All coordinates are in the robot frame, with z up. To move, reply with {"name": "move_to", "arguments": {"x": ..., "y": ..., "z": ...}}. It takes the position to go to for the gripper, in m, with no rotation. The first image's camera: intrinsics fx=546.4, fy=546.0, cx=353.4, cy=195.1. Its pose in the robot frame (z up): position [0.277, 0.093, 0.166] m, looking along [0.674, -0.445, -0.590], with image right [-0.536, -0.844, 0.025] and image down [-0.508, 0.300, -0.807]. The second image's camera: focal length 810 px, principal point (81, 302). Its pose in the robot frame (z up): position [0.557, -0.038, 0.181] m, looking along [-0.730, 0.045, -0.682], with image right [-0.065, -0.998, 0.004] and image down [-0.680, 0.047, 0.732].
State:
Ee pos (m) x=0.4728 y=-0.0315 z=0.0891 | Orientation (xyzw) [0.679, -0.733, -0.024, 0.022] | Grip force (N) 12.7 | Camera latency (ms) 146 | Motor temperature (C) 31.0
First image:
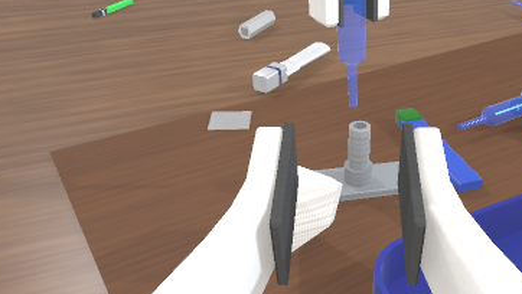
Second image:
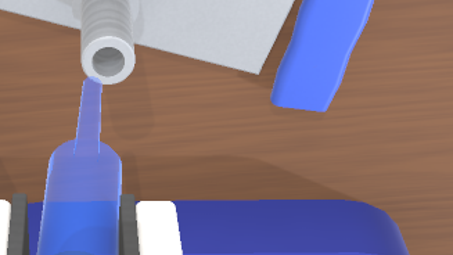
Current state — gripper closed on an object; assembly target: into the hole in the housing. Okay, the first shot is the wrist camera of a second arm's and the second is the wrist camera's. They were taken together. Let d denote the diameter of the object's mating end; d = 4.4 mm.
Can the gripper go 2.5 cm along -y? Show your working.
Now at x=0.4728 y=-0.0315 z=0.0891
Move by x=0.0000 y=-0.0250 z=0.0000
x: 0.4728 + 0.0000 = 0.4728
y: -0.0315 - 0.0250 = -0.0565
z: 0.0891 + 0.0000 = 0.0891
So: {"name": "move_to", "arguments": {"x": 0.4728, "y": -0.0565, "z": 0.0891}}
